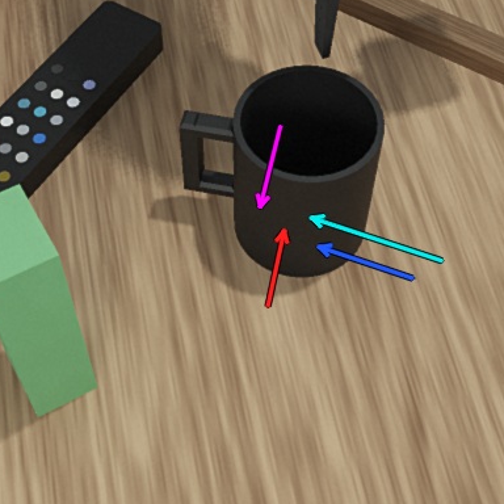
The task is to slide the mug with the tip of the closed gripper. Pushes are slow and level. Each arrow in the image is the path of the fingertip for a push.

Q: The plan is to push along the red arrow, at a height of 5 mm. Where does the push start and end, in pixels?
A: From [268, 305] to [284, 230]

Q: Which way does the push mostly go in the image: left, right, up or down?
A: up

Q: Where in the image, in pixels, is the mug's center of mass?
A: [291, 179]

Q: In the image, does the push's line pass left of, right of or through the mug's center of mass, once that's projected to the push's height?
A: Through it

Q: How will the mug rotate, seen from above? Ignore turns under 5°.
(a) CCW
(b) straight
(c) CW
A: b
